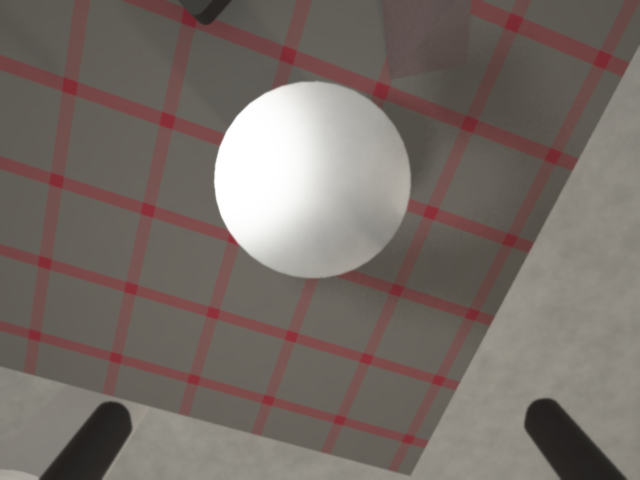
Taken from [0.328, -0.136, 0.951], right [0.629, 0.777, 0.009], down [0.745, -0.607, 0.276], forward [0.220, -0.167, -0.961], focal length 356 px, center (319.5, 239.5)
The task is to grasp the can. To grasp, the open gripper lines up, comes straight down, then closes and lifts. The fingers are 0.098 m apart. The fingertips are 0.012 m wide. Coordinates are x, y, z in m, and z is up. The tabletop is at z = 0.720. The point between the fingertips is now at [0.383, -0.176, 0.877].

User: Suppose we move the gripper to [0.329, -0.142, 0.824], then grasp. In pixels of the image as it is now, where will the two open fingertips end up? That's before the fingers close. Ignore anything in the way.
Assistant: [160, 151] and [444, 151]

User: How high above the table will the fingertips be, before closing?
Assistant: 0.104 m

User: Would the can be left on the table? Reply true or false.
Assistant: false
